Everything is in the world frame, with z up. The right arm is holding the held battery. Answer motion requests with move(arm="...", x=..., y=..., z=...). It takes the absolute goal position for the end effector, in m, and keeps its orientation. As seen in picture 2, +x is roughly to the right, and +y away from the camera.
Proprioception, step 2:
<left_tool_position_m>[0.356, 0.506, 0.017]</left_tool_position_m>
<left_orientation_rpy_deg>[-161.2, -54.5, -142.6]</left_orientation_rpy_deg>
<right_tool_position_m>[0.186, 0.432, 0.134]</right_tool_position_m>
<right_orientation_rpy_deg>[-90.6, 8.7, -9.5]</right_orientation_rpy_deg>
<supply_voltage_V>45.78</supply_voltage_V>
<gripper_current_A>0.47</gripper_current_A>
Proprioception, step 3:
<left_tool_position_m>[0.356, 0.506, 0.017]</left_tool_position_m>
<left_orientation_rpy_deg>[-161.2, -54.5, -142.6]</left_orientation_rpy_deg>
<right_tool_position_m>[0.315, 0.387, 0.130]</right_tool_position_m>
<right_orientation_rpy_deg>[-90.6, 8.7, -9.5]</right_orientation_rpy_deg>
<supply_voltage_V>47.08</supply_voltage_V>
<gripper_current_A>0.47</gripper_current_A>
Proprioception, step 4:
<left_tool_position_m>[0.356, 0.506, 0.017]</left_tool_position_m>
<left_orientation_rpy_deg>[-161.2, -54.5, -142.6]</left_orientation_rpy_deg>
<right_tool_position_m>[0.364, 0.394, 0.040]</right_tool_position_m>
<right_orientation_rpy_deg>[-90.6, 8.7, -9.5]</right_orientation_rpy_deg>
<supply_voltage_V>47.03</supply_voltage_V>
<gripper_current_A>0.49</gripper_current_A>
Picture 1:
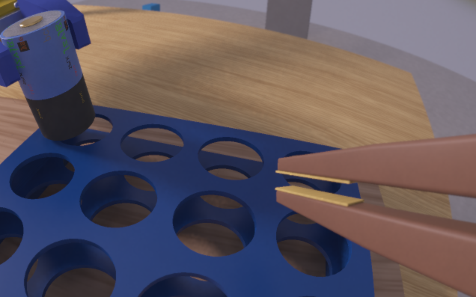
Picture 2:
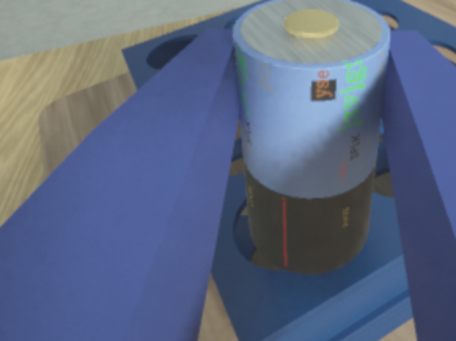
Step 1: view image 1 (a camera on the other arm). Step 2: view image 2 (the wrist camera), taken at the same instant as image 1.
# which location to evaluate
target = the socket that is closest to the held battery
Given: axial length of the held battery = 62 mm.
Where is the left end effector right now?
[0.356, 0.506, 0.017]

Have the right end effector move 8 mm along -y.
move(arm="right", x=0.364, y=0.386, z=0.040)

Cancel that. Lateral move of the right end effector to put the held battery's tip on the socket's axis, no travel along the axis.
move(arm="right", x=0.358, y=0.401, z=0.040)

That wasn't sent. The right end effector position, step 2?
[0.186, 0.432, 0.134]

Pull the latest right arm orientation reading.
[-90.6, 8.7, -9.5]
